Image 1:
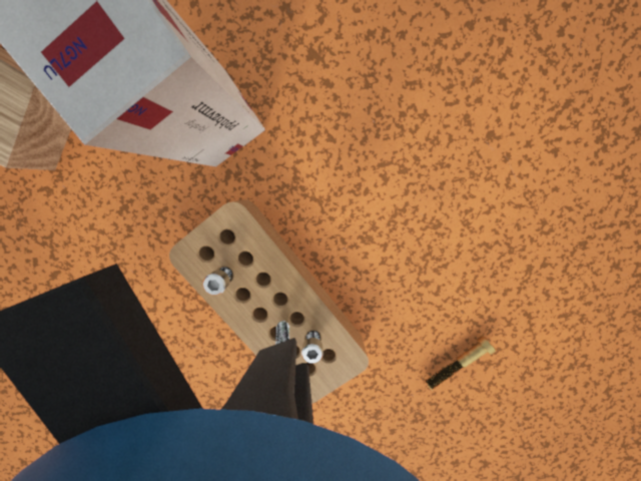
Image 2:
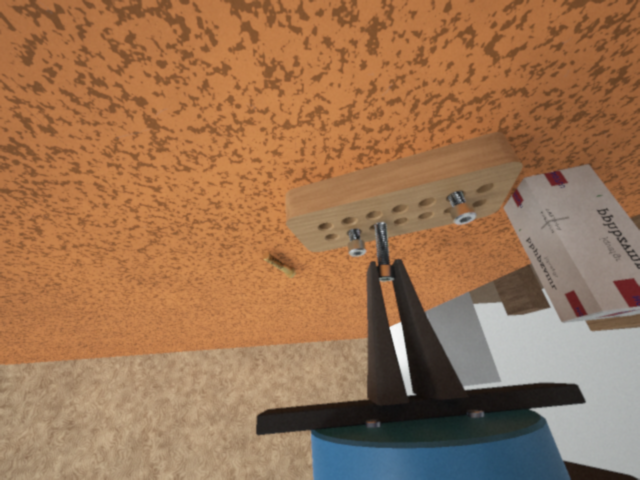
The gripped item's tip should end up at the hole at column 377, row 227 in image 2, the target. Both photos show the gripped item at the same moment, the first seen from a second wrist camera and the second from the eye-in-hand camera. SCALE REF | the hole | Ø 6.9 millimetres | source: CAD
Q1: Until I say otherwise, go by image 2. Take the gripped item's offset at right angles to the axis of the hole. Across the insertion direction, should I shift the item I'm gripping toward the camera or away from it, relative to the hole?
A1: I should shift it away from the camera.

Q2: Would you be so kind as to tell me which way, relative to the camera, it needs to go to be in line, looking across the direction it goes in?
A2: Away from the camera

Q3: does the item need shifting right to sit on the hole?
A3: no

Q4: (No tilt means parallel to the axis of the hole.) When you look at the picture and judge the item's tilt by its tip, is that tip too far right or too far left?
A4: The tip is too far right.

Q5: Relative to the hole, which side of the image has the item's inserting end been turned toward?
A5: Right

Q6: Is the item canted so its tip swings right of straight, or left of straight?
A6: Right

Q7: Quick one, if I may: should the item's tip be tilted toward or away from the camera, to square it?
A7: Away

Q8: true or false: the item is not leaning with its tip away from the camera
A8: true

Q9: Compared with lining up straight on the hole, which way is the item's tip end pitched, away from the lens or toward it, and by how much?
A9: Toward the lens, 4.3°
